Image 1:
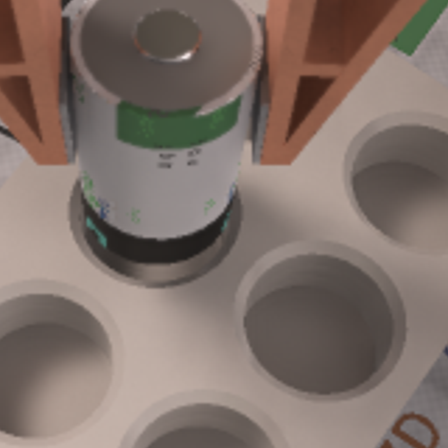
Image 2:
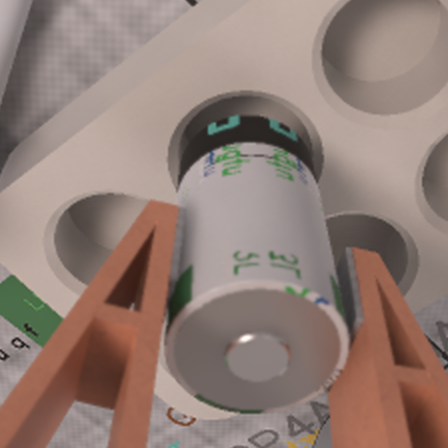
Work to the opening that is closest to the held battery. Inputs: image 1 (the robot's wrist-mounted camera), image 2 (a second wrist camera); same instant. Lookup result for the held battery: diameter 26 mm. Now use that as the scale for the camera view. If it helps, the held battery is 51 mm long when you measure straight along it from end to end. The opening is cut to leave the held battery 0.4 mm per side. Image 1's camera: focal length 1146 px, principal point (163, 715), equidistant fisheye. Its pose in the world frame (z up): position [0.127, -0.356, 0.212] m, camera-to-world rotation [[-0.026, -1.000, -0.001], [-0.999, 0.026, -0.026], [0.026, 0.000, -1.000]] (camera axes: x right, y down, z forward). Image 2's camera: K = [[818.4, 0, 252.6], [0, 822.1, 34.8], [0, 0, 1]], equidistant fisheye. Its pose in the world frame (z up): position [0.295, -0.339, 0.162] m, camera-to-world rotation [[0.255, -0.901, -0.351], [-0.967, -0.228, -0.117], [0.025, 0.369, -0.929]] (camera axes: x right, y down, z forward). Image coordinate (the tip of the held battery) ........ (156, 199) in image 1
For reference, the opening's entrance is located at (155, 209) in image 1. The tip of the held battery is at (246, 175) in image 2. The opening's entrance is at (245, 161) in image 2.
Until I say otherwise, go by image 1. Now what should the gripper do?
It's lined up and straight, so guide it straight in.
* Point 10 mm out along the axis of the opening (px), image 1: (156, 185)
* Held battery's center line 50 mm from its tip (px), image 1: (167, 39)
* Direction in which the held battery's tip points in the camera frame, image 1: [-0.03, 0.02, 1.00]
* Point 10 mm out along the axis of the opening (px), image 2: (246, 188)
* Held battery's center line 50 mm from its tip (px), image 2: (257, 353)
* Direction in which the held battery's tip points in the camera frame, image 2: [-0.04, -0.35, 0.94]
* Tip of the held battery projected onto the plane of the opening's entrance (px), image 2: (246, 162)
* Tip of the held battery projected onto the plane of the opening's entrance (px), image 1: (156, 210)
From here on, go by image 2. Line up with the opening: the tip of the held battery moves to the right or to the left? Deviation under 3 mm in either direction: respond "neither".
neither
